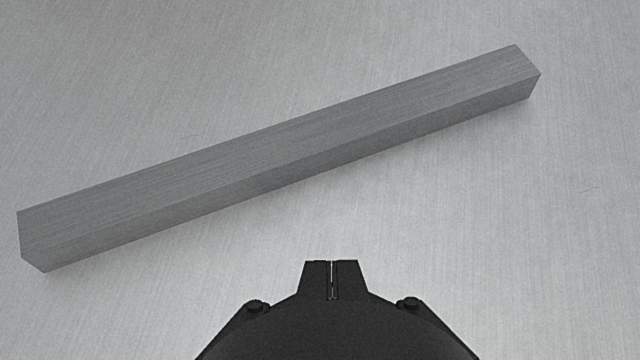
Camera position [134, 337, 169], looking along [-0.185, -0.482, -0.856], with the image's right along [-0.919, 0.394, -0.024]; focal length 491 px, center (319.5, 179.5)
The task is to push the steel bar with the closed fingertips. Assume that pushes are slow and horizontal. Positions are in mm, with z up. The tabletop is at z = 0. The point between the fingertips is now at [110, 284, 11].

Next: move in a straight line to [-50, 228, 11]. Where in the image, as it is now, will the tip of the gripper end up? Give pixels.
[608, 28]

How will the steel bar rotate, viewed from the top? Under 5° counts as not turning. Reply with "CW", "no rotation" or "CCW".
no rotation
